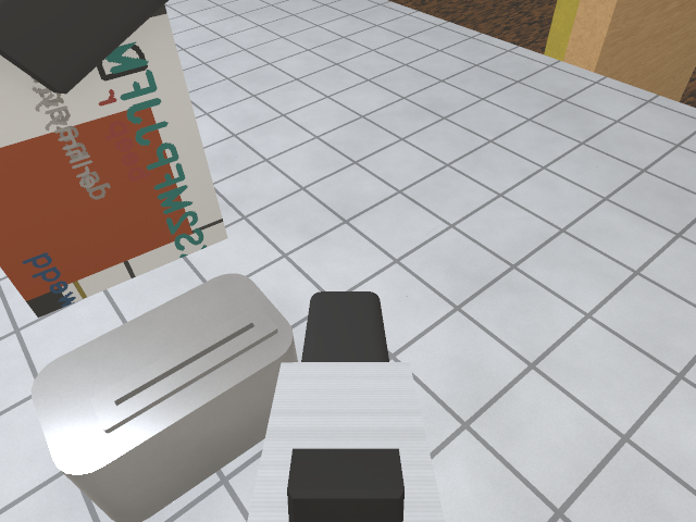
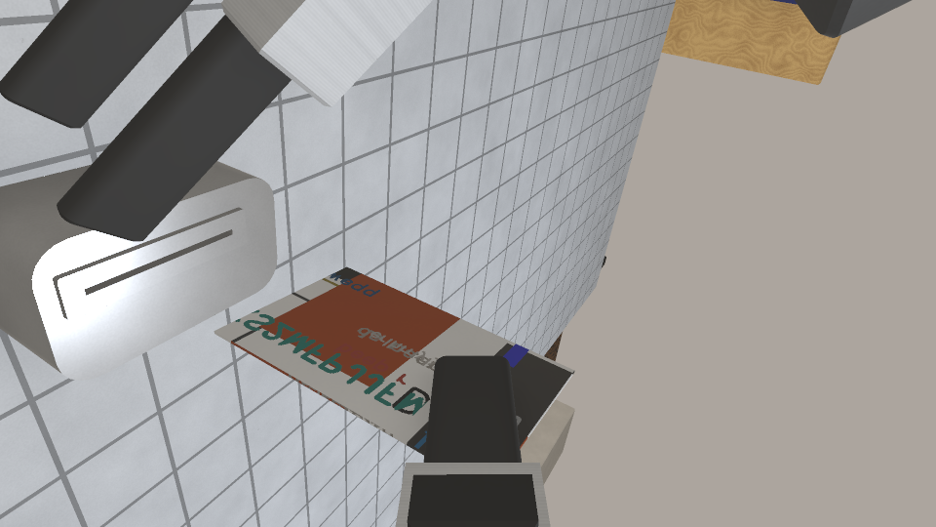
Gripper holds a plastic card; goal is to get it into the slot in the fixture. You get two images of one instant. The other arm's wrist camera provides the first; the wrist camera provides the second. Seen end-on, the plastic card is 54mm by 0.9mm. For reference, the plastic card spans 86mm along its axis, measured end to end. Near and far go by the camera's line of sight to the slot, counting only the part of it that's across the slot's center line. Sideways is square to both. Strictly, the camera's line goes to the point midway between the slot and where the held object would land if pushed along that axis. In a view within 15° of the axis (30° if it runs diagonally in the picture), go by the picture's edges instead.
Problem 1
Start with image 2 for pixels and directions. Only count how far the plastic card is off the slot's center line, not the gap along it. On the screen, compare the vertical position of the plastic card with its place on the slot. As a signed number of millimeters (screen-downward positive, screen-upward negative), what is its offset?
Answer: -7.4 mm
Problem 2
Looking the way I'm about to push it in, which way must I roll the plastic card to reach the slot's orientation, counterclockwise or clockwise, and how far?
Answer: Counterclockwise, 4.5°.
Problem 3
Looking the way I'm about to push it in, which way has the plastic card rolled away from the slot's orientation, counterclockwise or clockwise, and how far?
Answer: Clockwise, 4.5°.
